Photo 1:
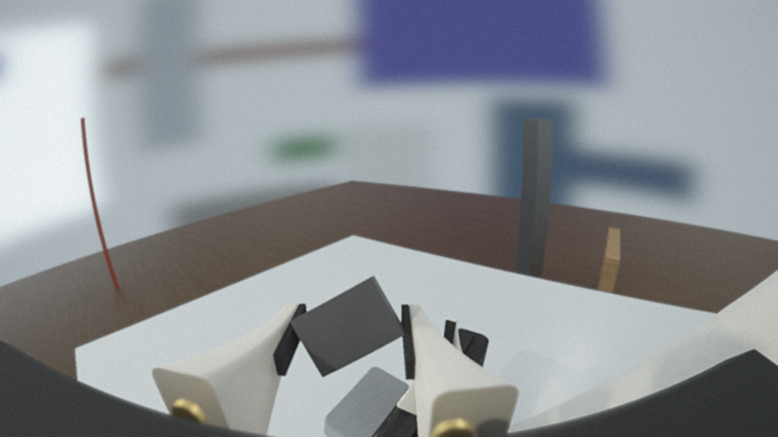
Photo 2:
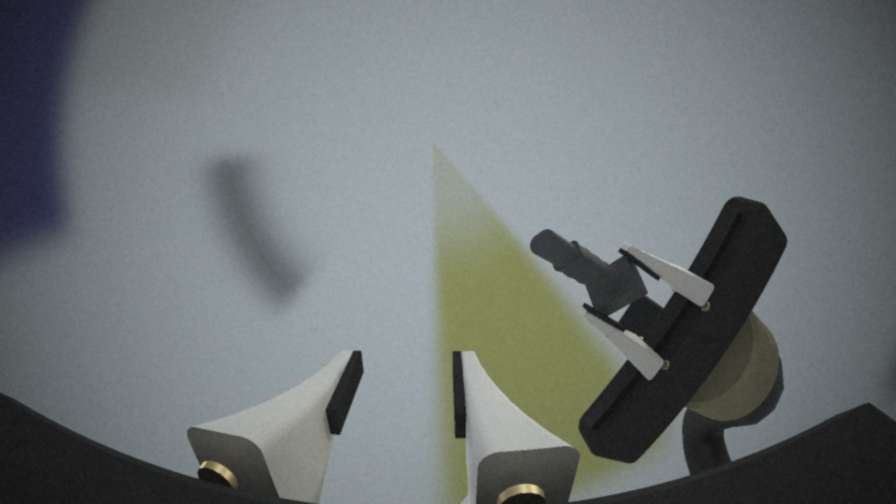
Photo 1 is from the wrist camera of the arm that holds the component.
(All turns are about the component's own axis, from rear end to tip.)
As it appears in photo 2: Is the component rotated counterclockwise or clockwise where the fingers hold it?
Clockwise
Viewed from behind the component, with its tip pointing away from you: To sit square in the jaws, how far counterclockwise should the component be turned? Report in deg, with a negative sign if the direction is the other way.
-29
